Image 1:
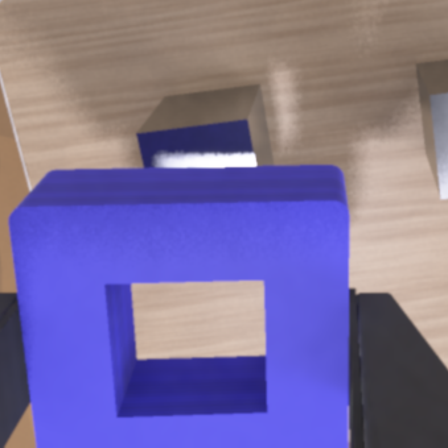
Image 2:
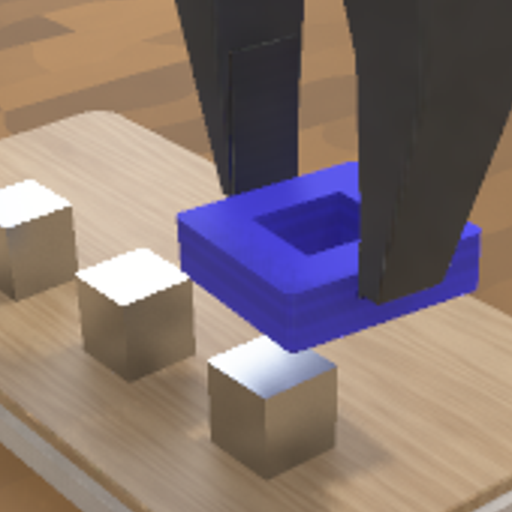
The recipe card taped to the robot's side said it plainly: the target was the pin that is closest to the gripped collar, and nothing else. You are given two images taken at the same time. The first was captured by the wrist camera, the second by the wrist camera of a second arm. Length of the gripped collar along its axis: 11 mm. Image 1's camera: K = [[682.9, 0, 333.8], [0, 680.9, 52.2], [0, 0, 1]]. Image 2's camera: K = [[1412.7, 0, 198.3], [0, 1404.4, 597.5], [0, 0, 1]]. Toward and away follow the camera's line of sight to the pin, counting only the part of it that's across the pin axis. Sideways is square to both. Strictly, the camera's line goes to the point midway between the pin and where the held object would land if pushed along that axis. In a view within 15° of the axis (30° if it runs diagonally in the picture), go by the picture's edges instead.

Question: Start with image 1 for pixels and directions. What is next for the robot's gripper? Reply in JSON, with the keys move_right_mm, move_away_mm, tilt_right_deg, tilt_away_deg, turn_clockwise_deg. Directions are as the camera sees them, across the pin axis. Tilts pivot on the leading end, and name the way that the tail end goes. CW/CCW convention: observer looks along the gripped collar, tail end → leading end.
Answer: {"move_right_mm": -5.9, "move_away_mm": -10.8, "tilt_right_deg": -2, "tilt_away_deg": 1, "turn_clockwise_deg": -8}
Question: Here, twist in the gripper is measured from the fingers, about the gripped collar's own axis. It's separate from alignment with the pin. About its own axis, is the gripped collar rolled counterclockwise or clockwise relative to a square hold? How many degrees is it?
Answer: 0 degrees
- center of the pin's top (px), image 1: (202, 178)
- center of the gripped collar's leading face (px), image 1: (201, 298)
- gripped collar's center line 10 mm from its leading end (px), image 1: (189, 345)
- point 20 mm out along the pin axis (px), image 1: (171, 247)
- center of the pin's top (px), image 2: (272, 363)
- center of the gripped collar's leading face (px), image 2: (325, 279)
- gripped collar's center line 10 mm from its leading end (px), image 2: (324, 227)
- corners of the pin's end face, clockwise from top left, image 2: (207, 360), (278, 329), (338, 365), (265, 399)
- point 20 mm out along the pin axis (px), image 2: (271, 262)
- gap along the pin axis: 12.3 mm
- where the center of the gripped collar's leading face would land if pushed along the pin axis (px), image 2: (324, 339)
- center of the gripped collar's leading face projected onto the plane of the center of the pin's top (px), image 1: (216, 250)
